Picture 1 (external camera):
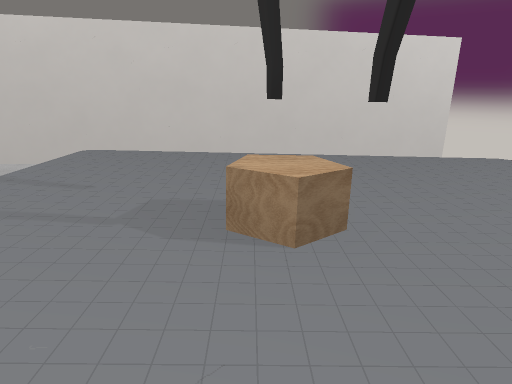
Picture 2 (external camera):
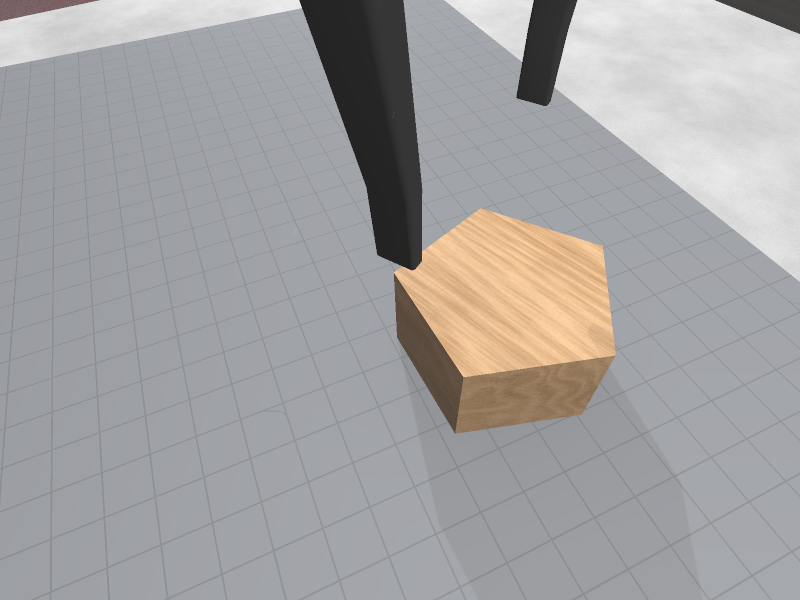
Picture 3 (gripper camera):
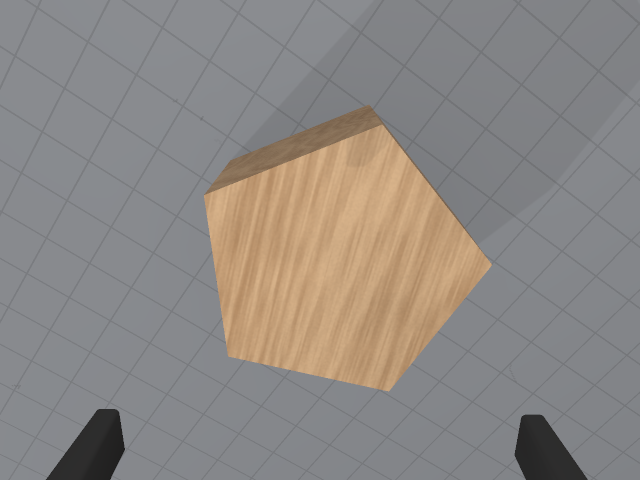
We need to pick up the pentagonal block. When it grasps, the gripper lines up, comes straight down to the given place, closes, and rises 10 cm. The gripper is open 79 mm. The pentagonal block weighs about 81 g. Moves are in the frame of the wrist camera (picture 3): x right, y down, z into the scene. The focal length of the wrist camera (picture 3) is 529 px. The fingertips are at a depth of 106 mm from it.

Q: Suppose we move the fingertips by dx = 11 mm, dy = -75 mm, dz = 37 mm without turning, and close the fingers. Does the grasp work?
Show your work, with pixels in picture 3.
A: Open fingertips: (213, 105) and (507, 108)
Their height above the table: 15 mm
Way in: clear.
The fingers overlap it by 24 mm from their tips.
They meet a corner or a slope.
That's too steep for friction to hold.
Answer: No
